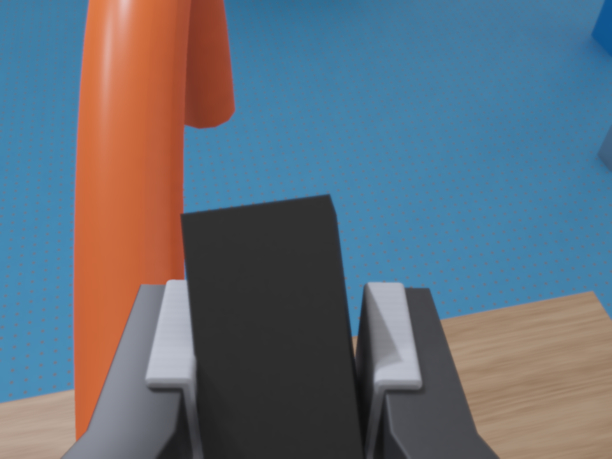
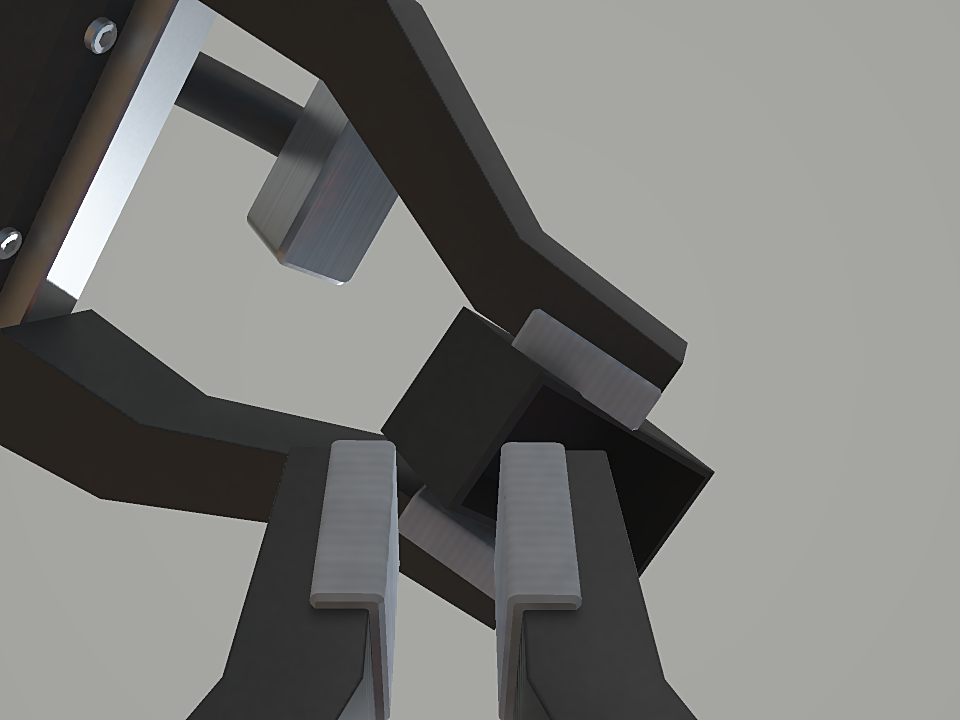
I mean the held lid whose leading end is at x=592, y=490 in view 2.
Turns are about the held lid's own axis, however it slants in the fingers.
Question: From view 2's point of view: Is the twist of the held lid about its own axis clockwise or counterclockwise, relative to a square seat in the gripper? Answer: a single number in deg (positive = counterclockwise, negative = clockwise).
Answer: -7

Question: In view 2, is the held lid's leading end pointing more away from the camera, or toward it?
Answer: Toward
